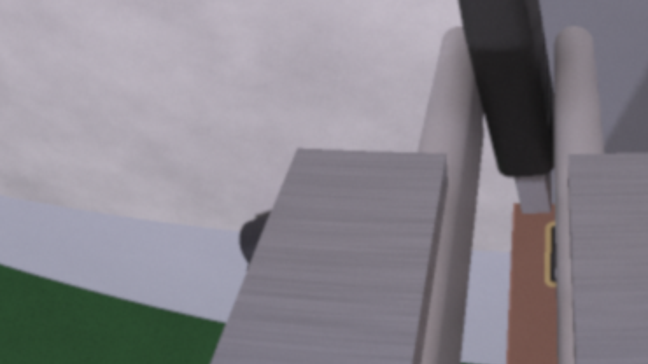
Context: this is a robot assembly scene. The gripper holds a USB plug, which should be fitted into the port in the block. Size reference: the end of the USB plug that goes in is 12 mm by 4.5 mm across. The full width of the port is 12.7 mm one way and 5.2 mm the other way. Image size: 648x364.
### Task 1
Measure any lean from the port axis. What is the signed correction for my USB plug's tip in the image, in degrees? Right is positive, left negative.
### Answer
-7°

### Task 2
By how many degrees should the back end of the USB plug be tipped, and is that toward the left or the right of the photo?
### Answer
7°, toward the right.

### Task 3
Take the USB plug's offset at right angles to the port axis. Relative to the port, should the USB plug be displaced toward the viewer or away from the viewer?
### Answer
Away from the viewer

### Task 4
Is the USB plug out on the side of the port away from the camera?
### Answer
No

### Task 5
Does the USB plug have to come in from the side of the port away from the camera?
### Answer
No

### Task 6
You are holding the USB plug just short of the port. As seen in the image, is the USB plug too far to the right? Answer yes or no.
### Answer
No
